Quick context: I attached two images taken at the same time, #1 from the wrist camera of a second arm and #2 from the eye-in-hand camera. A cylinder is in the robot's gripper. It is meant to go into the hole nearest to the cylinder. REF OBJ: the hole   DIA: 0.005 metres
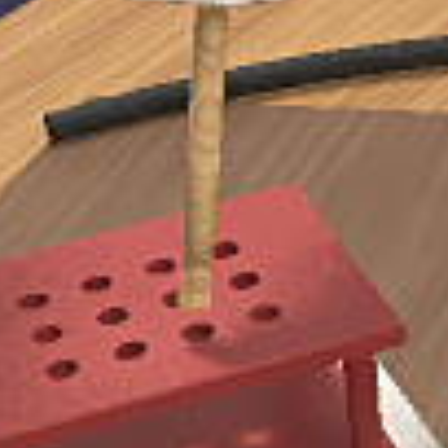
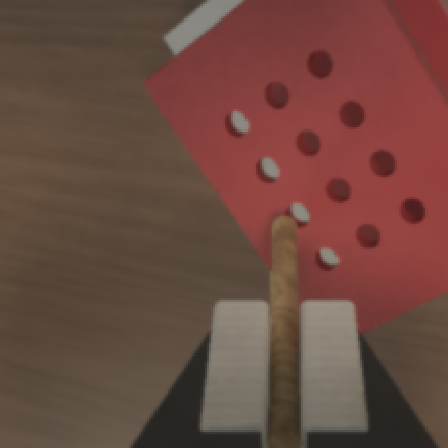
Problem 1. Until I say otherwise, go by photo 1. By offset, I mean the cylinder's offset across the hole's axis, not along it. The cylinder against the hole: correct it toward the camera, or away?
away
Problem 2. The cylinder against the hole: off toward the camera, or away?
toward the camera
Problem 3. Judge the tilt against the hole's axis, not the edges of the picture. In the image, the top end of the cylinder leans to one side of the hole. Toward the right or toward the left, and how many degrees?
Toward the right, 12°
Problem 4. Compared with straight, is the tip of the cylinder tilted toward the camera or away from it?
The tip is tilted 18° toward the camera.
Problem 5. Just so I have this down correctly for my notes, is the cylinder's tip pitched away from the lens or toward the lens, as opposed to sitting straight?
Toward
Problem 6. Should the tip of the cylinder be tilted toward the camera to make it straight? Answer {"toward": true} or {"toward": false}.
{"toward": false}
